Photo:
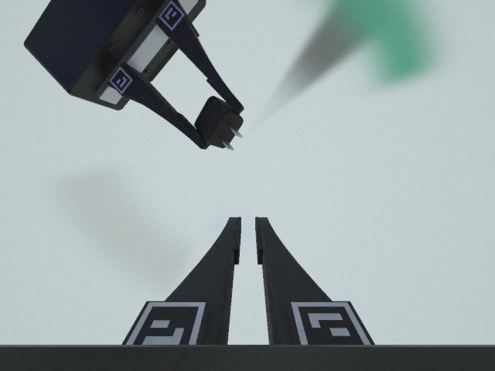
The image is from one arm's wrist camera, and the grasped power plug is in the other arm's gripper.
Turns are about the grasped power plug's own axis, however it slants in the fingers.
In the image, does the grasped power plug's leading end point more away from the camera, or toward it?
Toward
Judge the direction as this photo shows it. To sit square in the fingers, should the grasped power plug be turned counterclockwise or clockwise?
Clockwise
